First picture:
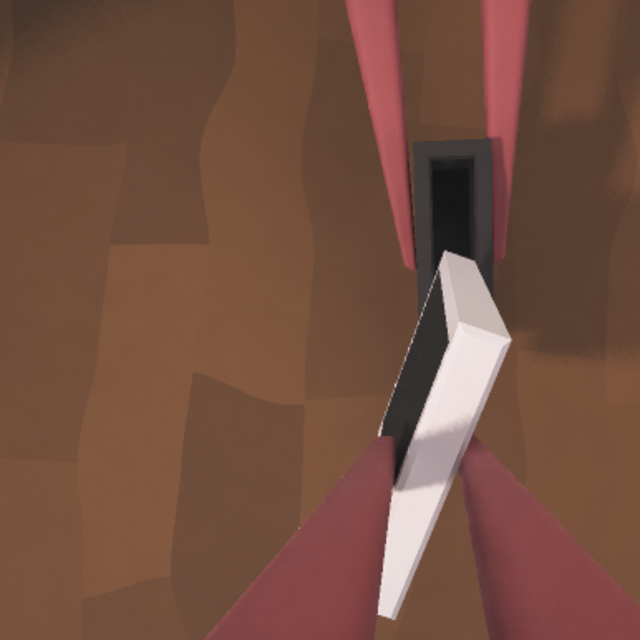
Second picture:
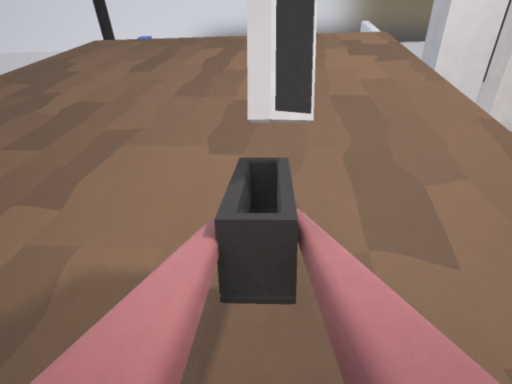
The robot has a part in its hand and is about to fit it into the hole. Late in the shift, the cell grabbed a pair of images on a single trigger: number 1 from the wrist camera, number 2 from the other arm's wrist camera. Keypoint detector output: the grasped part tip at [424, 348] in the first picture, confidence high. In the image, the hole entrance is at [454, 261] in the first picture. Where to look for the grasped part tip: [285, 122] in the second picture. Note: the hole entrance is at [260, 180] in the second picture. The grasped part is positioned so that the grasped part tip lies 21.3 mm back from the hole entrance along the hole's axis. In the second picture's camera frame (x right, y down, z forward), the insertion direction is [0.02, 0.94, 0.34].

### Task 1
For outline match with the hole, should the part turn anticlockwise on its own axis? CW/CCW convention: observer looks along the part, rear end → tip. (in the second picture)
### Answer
yes
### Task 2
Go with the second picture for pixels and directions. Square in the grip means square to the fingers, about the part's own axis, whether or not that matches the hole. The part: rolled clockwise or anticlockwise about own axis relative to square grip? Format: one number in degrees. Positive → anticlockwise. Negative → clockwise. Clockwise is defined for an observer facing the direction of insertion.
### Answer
-21.4
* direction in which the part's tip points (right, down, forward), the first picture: [0.03, -0.33, 0.94]
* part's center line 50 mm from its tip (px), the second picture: [287, 15]
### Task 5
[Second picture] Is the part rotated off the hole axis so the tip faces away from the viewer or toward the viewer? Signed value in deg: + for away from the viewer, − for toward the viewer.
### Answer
-8.2
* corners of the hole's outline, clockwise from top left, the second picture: [249, 160], [277, 160], [278, 212], [235, 212]
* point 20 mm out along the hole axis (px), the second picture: [260, 135]
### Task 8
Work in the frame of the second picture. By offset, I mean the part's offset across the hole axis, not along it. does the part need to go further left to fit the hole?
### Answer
yes
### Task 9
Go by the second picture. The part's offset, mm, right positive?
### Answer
11.9 mm
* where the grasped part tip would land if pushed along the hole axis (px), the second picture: [285, 163]
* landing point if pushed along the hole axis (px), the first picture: [424, 341]
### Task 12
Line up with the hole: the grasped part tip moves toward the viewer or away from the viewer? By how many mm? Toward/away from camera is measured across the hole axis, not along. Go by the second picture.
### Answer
toward, 28.5 mm
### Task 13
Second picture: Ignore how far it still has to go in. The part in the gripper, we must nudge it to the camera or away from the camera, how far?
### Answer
To the camera, 28.5 mm.
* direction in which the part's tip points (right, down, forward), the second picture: [0.00, 0.98, 0.20]
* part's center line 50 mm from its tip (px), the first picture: [424, 396]
